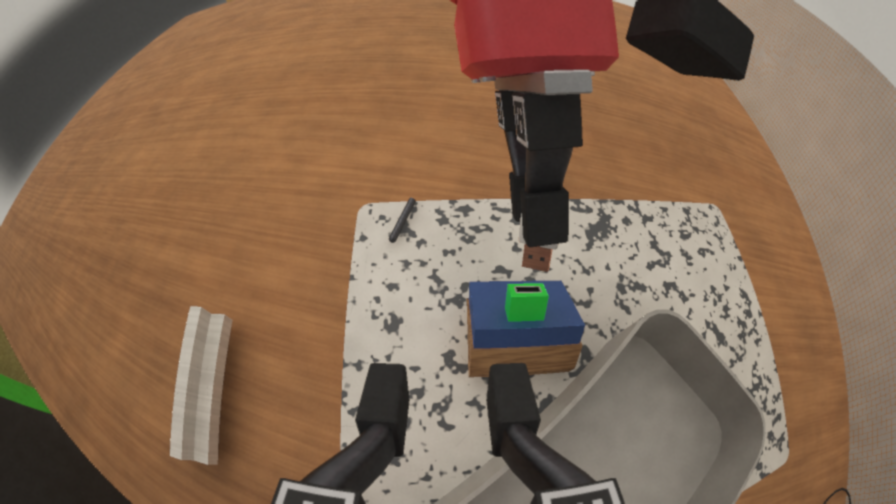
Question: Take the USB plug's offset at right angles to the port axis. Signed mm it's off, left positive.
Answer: -2 mm
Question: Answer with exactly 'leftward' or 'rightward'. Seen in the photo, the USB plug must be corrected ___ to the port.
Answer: leftward
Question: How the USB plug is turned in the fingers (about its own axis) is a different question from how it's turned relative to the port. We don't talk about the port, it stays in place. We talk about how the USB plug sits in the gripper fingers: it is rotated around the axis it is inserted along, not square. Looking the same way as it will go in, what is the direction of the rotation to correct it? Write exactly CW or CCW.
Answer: CCW
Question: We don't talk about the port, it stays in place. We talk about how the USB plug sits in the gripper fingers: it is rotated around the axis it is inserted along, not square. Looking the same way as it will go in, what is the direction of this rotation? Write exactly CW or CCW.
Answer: CW
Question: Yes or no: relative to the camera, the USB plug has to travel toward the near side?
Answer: No
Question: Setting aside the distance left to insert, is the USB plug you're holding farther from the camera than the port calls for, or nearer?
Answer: Nearer
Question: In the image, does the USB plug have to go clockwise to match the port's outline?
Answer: No.
